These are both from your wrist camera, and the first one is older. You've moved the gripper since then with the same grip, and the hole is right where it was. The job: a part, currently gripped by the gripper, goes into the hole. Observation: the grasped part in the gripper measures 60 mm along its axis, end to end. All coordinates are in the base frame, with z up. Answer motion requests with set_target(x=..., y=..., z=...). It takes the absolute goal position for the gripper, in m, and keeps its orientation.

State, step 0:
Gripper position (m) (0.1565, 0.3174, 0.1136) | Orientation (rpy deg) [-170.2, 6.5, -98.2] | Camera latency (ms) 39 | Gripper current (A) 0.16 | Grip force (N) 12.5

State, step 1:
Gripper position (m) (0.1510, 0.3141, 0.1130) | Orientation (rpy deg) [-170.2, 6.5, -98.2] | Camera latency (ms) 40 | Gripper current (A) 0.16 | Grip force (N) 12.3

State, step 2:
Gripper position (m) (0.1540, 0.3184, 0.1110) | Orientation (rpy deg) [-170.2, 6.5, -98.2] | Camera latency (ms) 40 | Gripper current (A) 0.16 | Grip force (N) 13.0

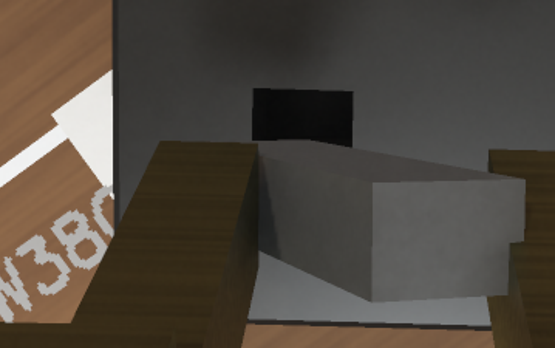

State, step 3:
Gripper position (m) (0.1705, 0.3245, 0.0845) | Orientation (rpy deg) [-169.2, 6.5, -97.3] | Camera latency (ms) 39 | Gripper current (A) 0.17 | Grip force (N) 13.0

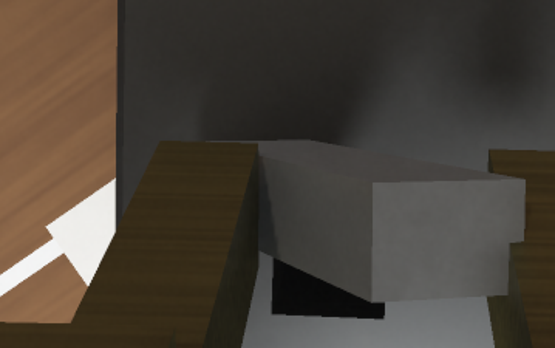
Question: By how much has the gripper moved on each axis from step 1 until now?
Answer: (0.0195, 0.0104, -0.0285)
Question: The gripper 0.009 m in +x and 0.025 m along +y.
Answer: set_target(x=0.1795, y=0.3495, z=0.0845)
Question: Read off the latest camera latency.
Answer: 39 ms
